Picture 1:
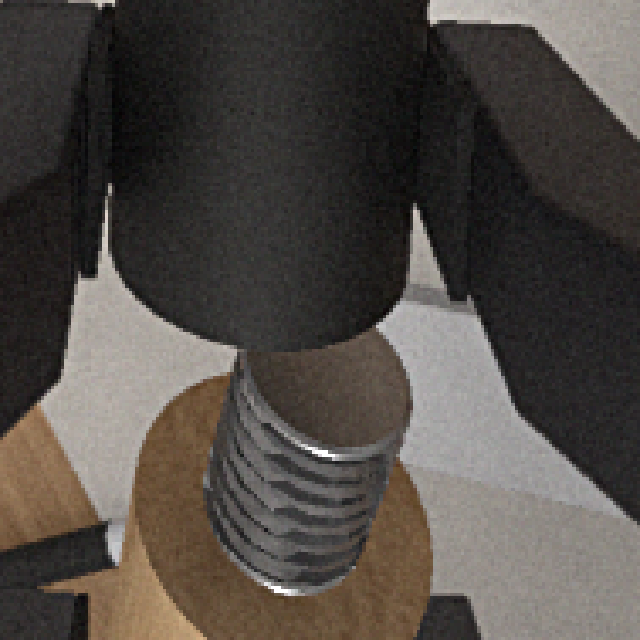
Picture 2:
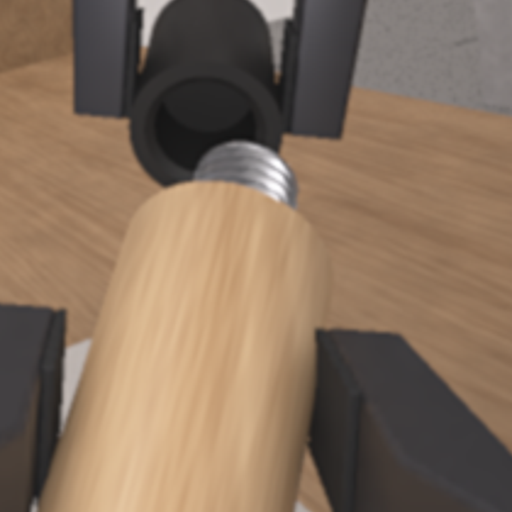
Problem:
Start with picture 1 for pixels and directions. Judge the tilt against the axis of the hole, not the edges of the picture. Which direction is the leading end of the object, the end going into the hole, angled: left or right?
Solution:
right
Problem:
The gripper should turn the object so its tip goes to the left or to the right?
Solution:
So the tip goes to the left.
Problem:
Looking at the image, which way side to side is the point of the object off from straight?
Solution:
Right
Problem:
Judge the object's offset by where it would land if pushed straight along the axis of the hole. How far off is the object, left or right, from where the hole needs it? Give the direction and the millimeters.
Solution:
6.7 mm right
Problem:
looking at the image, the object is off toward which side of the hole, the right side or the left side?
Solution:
the right side
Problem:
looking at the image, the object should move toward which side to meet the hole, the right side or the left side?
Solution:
the left side
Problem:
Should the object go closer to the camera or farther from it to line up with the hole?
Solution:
Closer
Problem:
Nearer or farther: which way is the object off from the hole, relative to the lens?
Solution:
Farther
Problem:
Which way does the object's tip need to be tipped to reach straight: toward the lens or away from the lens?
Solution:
Away from the lens, by 9°.
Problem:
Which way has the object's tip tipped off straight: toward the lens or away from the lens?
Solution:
Toward the lens, by 9°.
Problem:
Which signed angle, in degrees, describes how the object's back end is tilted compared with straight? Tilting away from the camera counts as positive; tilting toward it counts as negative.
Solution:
+9°
